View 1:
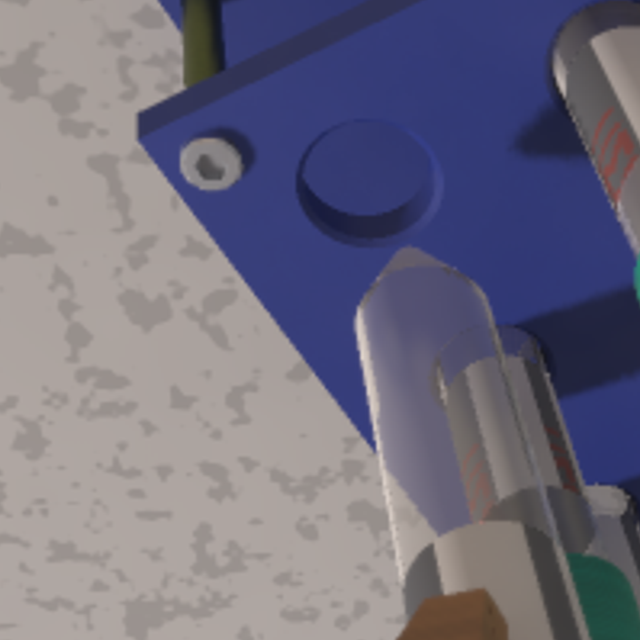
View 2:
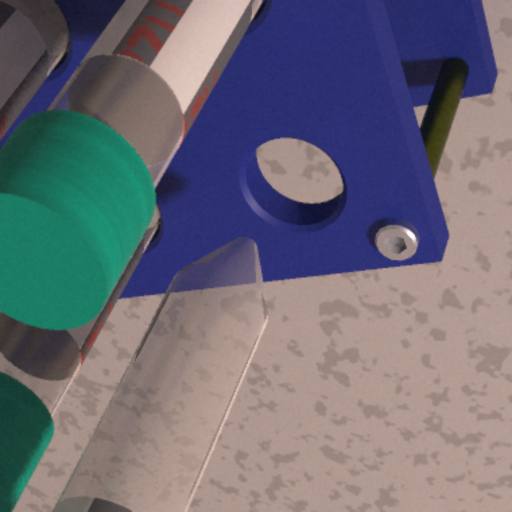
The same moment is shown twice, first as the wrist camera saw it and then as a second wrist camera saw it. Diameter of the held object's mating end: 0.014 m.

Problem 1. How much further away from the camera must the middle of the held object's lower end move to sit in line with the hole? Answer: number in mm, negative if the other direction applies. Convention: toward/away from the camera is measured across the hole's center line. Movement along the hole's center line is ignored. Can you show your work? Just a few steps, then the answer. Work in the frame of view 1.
View 1: tip at (409, 260), hole at (370, 185)
View 2: tip at (245, 246), hole at (292, 186)
Let g be the gap along the axis, d the offset away from view 1's camera, and s the offset to the right in view 1
s ≈ 2.3 mm
In view 1 it looks 8.5 mm out along the axis: 0.48 g + 0.88 d - 0.01 s = 8.5
In view 2 it looks 10.2 mm out along the axis: 0.62 g - 0.72 d + 0.3 s = 10.2
Solving: g = 16.3 mm, d = 0.8 mm
=> -0.8

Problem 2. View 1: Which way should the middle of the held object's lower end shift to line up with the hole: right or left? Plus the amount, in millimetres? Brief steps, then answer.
Tip at (409, 260), hole at (370, 185)
Gap along the axis ≈ 16.3 mm
Pushed straight in, it lands at (392, 188)
Its miss has a component of 20.3 px right
Scale that way ≈ 8.7 px/mm
Offset = 20.3 / 8.7 = 2.3 mm
=> left, 2.3 mm

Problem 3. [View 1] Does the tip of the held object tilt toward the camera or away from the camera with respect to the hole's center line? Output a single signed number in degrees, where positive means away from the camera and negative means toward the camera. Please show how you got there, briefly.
Tip at (409, 260)
50 mm back along its center line: (481, 560)
If it were straight, that would be at (481, 560)
The difference has a component of 0.0 px away from the camera
At about 8.47 px/mm, that's 0.0 / 8.47 = 0.0 mm
Its back end leans asin(0.0 / 50) = 0° that way
=> 0
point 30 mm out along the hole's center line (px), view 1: (401, 326)
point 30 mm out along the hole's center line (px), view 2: (233, 317)
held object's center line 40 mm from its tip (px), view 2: (148, 453)
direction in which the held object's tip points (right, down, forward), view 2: [0.28, -0.76, 0.58]
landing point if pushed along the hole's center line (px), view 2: (277, 179)

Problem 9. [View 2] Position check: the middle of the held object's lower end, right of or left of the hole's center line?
left
